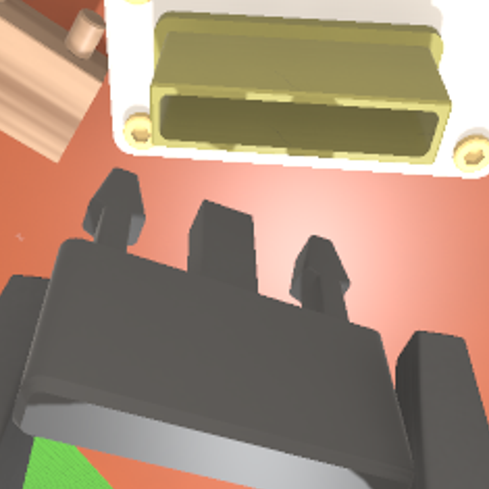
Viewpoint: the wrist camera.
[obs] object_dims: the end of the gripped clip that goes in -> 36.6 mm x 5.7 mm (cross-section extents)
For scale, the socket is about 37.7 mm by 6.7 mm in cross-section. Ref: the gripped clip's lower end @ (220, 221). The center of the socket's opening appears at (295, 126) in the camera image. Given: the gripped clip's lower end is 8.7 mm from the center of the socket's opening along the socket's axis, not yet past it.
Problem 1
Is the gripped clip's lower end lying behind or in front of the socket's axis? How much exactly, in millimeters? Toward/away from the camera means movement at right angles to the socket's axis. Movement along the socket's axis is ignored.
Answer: behind, 10 mm
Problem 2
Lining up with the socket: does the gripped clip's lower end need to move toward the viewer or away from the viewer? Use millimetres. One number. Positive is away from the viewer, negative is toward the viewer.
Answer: -10
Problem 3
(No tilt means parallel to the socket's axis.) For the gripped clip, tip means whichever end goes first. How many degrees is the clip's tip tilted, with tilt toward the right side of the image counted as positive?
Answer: -4°
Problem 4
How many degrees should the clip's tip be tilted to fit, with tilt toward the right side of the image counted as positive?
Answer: 4°
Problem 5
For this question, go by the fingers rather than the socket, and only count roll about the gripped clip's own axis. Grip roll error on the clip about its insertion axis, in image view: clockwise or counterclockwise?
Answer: clockwise
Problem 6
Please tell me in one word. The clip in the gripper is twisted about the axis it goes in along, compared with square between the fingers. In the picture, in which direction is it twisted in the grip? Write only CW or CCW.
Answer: CW
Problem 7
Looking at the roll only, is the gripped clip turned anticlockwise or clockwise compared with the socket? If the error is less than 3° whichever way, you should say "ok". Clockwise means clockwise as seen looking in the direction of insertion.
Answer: clockwise
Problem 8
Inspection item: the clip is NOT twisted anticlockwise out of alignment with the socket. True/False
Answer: True
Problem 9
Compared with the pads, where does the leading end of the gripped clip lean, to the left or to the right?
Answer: left
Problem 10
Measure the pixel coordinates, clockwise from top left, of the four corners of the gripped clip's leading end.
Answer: (113, 165), (334, 241), (315, 270), (101, 200)
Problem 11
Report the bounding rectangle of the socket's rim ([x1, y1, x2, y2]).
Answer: [159, 93, 441, 157]
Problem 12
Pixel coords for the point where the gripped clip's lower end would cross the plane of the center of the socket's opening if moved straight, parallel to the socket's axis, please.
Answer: (224, 187)
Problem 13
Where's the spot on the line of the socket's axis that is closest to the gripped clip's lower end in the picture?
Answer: (296, 158)
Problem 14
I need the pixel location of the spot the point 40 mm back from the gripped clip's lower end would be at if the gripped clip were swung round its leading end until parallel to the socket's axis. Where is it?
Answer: (194, 458)
